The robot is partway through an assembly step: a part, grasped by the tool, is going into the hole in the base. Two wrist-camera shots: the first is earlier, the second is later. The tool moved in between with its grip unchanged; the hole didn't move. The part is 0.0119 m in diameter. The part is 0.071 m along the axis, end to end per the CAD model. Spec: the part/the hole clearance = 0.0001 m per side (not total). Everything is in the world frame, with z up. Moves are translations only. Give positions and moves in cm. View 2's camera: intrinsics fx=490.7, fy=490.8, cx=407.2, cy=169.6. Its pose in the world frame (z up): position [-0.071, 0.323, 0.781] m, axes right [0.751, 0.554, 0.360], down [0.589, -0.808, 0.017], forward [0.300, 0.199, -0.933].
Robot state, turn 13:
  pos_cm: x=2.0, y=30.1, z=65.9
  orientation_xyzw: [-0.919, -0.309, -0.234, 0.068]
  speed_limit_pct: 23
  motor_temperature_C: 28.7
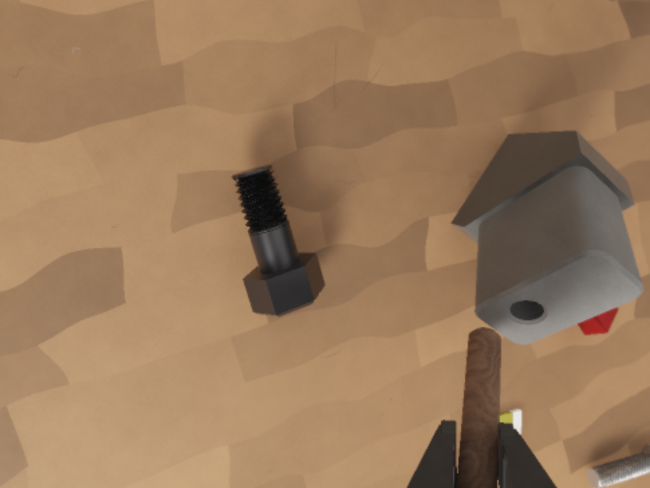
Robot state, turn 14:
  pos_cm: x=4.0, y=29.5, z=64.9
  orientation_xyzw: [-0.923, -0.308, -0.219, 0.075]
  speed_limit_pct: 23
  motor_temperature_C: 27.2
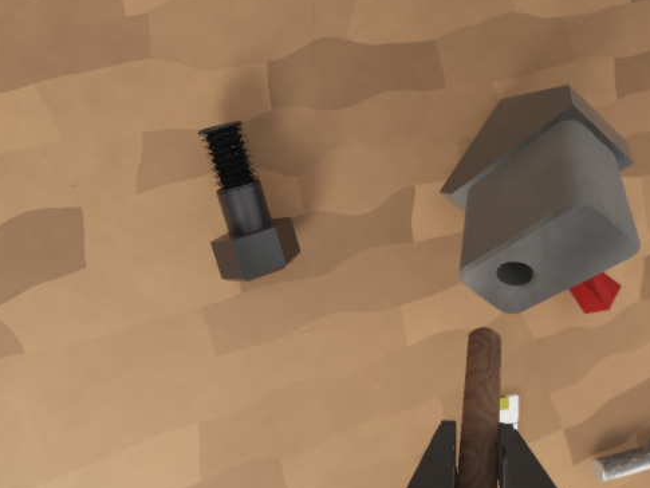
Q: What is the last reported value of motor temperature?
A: 27.2 C
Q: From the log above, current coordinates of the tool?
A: x=4.0, y=29.5, z=64.9
